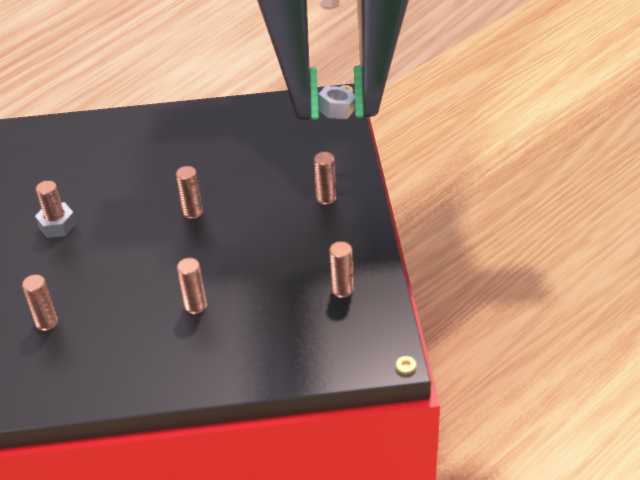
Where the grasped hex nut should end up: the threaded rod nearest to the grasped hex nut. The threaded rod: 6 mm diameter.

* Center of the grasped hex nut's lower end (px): [334, 110]
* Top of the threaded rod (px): [324, 157]
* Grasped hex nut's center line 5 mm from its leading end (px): [337, 95]
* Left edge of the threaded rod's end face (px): [314, 158]
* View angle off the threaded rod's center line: 51°
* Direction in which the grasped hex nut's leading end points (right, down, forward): [-0.15, 0.79, 0.60]
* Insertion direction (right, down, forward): [0.05, 0.73, 0.68]
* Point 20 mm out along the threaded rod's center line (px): [321, 101]
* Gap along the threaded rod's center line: 13 mm
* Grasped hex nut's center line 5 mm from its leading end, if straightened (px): [334, 96]
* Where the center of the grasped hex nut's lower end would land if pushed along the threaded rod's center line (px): [336, 146]
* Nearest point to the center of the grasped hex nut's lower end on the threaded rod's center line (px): [322, 122]

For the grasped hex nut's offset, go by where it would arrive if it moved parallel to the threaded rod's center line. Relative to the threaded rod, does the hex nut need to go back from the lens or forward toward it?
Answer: Forward toward the lens, 5 mm.

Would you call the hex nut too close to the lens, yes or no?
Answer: No

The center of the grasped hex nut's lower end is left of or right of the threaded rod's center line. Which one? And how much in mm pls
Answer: Right, 4 mm

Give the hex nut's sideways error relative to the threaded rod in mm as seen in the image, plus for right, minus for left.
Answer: +4 mm

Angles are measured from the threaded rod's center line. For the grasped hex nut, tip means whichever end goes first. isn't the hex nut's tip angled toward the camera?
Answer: yes

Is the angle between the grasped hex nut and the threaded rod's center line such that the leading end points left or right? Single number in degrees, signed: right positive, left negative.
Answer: -11

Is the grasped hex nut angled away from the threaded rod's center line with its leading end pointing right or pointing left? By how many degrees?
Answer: Left, 11°
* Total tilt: 13°
